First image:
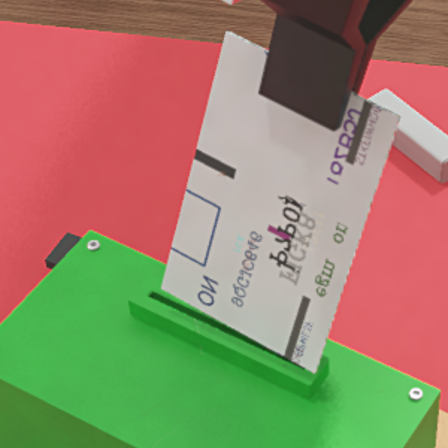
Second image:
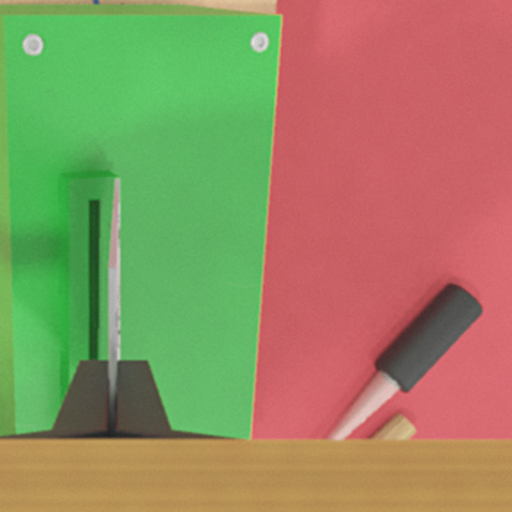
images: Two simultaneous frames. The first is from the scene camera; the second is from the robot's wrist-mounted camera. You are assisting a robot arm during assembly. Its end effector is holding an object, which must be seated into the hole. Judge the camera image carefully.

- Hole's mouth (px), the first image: (226, 328)
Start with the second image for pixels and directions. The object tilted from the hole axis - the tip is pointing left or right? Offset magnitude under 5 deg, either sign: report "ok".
Right
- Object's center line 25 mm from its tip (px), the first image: (257, 260)
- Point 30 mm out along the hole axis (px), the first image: (221, 262)
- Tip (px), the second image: (117, 306)
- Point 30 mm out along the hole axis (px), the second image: (147, 377)
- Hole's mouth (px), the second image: (94, 324)
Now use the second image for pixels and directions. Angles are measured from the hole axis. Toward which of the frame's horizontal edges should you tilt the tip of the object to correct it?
Toward the top edge
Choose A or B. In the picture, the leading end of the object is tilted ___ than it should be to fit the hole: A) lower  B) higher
A
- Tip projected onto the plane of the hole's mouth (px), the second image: (107, 297)
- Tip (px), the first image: (237, 330)
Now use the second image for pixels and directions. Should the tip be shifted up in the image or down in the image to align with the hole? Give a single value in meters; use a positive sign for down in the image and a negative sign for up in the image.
0.006
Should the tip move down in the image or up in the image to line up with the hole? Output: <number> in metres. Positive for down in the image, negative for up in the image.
0.006
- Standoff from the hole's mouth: 0.006 m
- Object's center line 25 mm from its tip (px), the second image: (116, 340)
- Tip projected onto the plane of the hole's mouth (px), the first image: (238, 343)
